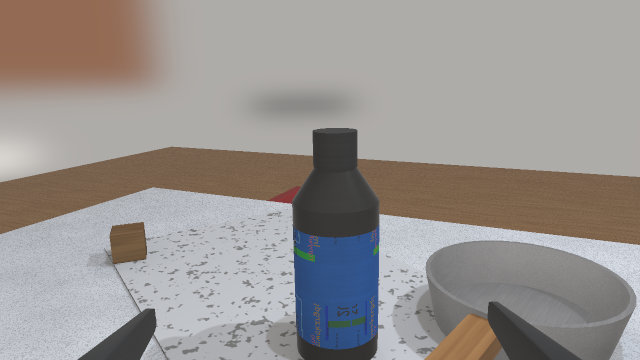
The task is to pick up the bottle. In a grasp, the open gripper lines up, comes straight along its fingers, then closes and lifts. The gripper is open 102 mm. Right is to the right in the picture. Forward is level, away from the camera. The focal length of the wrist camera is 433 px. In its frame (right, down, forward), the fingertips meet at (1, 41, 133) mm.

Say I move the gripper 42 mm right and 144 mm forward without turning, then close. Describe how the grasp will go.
A finger hits the bottle on the way in.

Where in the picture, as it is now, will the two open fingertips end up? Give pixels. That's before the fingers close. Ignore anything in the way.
(307, 192) and (468, 189)

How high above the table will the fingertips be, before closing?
111 mm

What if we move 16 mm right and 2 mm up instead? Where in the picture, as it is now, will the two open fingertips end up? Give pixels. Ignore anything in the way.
(208, 311) and (541, 305)

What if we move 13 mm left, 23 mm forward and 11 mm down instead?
(147, 309) and (426, 304)

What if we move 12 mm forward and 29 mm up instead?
(160, 215) and (480, 208)
